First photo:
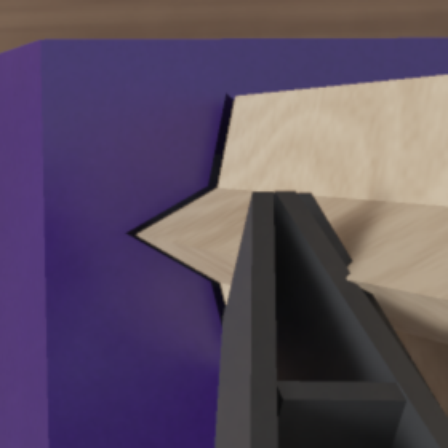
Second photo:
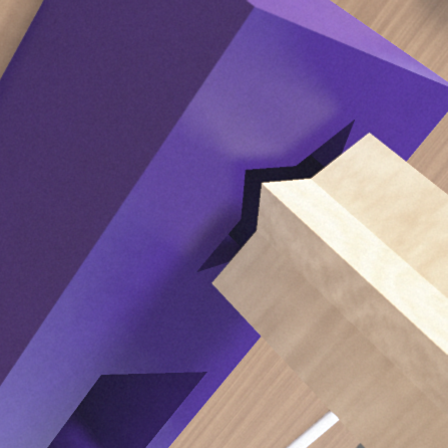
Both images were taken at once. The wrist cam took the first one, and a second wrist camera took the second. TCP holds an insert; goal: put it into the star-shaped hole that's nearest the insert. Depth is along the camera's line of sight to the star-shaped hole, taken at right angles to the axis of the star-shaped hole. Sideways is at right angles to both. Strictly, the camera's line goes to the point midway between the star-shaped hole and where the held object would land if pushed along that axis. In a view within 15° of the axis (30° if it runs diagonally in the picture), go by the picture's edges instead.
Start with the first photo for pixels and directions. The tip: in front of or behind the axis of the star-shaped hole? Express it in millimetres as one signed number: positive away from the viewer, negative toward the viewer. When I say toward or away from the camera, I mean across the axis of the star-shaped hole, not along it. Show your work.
The first photo: tip at x=286, y=235, star-shaped hole at x=277, y=233
The second photo: tip at x=299, y=221, star-shaped hole at x=284, y=209
Let g be the gap along the axis, d the offset away from the first photo's camera, and s the offset downward in the first photo
s ≈ 0.0 mm
In the first photo it looks 0.9 mm out along the axis: 0.35 g + 0.93 d = 0.9
In the second photo it looks 2.5 mm out along the axis: 0.89 g + 0.07 d - 0.46 s = 2.5
Solving: g = 2.8 mm, d = -0.1 mm
Final answer: -0.1

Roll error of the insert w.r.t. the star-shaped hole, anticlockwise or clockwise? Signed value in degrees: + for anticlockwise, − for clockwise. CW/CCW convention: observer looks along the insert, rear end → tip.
0

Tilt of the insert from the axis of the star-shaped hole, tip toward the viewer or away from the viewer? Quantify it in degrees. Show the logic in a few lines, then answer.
If it were straight, the insert would be seen about 21° from end-on
It's seen about 21° from end-on
Its rear end leans 21 - 21 = 0°
Final answer: 0 degrees

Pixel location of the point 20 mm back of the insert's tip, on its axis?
x=375, y=249

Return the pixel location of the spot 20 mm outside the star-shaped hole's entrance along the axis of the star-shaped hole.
x=363, y=247

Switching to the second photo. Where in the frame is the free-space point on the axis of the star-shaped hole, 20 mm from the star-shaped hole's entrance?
x=387, y=304

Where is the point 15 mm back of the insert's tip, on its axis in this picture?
x=376, y=292

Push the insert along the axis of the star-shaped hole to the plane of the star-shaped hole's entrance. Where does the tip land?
x=285, y=208

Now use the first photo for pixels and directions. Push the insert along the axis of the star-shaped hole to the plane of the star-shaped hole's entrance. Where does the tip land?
x=275, y=233

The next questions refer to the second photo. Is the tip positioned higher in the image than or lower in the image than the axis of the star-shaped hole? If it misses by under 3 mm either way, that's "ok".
ok
